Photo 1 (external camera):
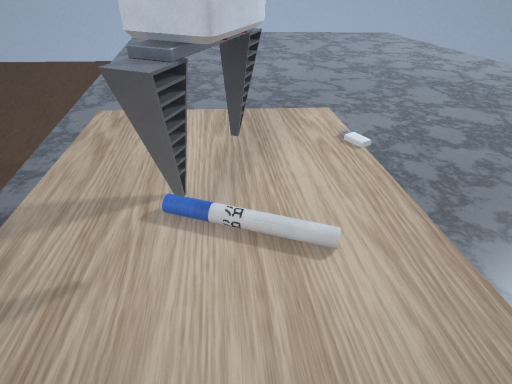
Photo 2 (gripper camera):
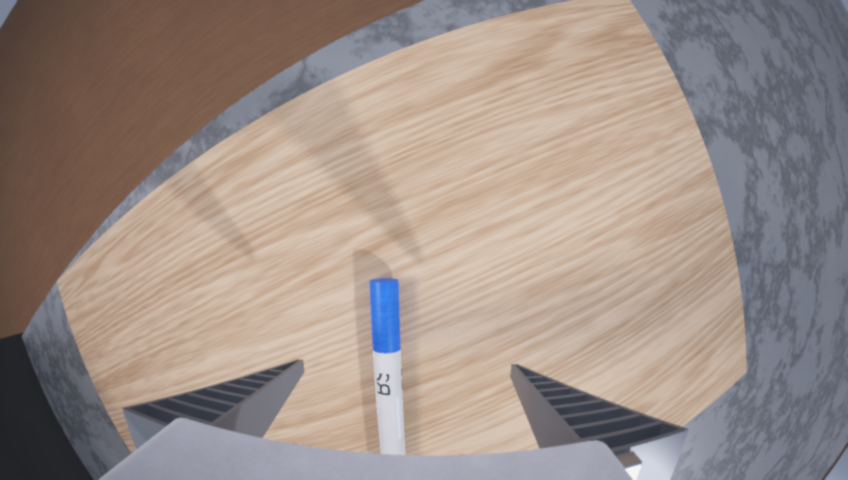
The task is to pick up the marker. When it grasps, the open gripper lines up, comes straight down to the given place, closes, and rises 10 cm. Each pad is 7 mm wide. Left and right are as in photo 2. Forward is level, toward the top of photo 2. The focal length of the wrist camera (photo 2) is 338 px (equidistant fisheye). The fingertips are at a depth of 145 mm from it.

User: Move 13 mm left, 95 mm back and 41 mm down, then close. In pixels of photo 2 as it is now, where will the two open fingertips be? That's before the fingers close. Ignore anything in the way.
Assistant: (322, 462) and (464, 469)

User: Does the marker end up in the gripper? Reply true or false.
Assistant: true

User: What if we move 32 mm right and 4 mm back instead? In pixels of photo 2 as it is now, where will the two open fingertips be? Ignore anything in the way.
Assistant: (369, 378) and (572, 372)

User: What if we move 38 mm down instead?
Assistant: (326, 340) and (495, 343)
